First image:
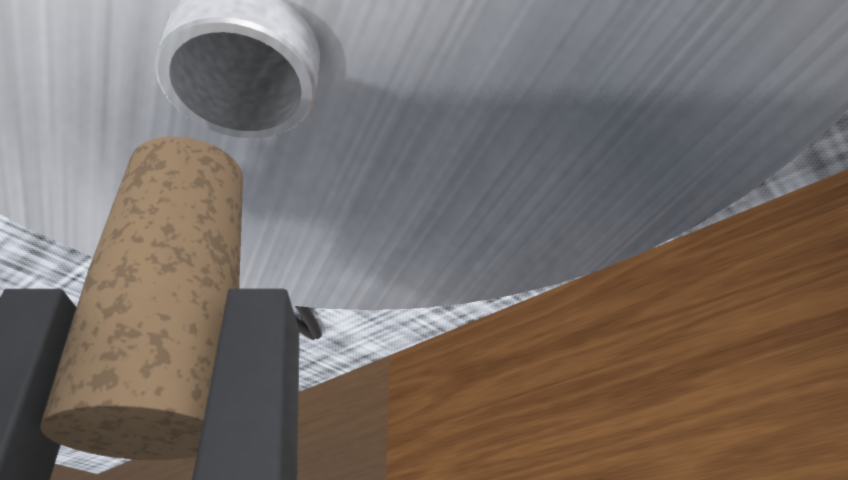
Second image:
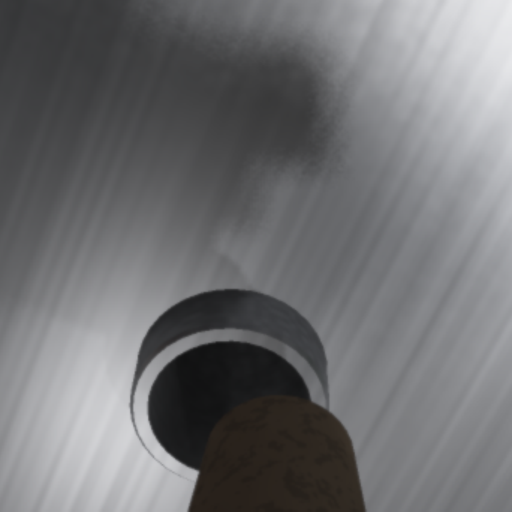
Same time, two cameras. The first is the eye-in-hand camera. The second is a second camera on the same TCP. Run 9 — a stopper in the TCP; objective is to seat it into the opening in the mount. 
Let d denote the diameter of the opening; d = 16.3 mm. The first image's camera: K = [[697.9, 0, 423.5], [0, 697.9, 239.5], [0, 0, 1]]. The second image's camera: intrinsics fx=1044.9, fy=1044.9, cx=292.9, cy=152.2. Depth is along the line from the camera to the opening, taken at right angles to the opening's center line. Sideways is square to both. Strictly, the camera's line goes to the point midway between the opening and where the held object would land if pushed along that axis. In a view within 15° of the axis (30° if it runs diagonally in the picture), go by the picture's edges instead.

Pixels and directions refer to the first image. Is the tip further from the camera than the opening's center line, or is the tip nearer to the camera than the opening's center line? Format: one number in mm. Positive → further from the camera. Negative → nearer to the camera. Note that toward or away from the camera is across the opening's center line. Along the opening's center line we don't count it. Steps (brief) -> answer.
The first image: tip at [187, 172], opening at [236, 85]
The second image: tip at [279, 459], opening at [229, 410]
Let g be the gap along the axis, d the offset away from the first image's camera, and s the offset to the right in the first image
s ≈ -3.1 mm
In the first image it looks 11.6 mm out along the axis: 0.69 g + 0.72 d + 0.02 s = 11.6
In the second image it looks 3.9 mm out along the axis: 0.6 g - 0.75 d - 0.27 s = 3.9
Solving: g = 11.5 mm, d = 5.1 mm
Answer: 5.1

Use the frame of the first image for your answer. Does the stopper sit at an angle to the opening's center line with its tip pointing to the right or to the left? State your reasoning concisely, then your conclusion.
Tip at [187, 172]
30 mm back along its center line: [140, 414]
If it were straight, that would be at [125, 409]
The difference has a component of 15.9 px to the right
At about 11.01 px/mm, that's 15.9 / 11.01 = 1.4 mm
Its rear end leans asin(1.4 / 30) = 3° that way, so its tip points to the left
Answer: Left

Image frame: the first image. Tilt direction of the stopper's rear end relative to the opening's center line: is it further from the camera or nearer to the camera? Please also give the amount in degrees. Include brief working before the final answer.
Tip at [187, 172]
30 mm back along its center line: [140, 414]
If it were straight, that would be at [125, 409]
The difference has a component of 3.6 px further from the camera
At about 3.76 px/mm, that's 3.6 / 3.76 = 1.0 mm
Its rear end leans asin(1.0 / 30) = 2° that way, so its tip points nearer to the camera
Answer: 2° further
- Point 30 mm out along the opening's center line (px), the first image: [189, 287]
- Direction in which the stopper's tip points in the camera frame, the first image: [-0.03, -0.84, 0.54]
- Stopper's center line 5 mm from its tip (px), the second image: [278, 496]
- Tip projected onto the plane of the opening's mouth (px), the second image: [279, 381]
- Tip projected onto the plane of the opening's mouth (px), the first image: [205, 106]
